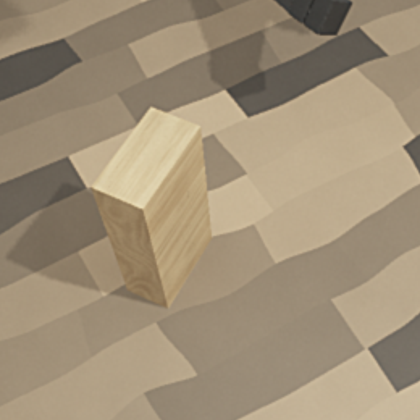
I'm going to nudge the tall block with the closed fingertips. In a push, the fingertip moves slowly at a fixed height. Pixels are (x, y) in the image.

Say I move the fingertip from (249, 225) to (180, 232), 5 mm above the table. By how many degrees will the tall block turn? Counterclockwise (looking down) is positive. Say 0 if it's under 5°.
27
